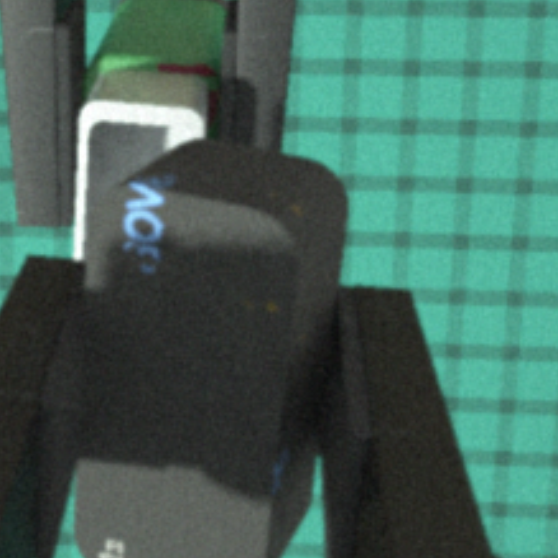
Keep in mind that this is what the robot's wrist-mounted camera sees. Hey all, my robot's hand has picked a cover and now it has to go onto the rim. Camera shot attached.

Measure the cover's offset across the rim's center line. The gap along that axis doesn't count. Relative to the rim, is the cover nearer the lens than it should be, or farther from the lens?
Nearer
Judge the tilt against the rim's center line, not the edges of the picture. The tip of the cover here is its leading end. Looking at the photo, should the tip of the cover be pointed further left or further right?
It should be pointed further left.
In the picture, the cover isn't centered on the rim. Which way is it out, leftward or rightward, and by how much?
Rightward, 15.0 mm
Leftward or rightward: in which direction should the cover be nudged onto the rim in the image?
Leftward
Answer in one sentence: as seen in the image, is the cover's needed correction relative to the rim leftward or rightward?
Its needed correction is leftward.
